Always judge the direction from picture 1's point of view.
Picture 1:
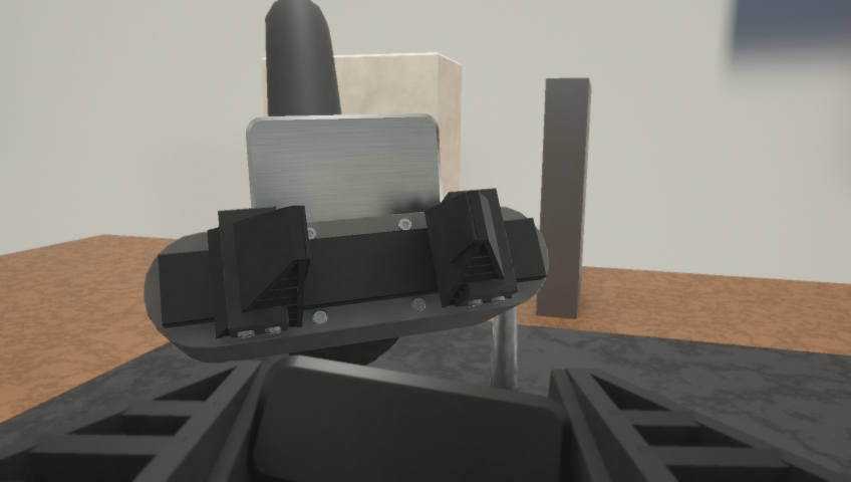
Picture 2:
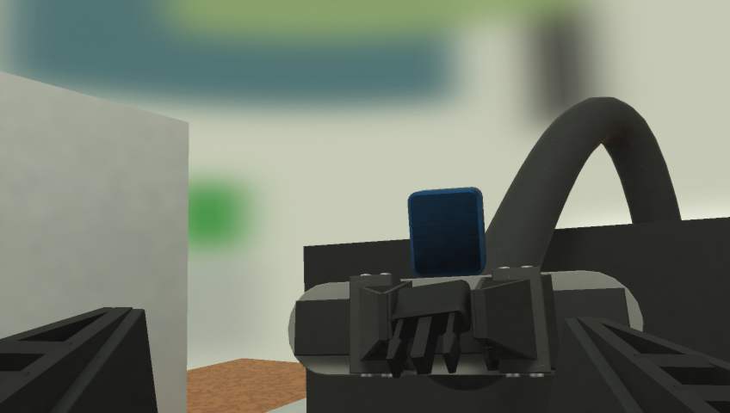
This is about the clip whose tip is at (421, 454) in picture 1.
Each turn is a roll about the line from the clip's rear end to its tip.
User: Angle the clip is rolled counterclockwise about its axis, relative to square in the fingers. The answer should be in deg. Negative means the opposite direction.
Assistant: -8.4
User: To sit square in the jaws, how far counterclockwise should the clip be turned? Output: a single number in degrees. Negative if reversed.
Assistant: 8.4
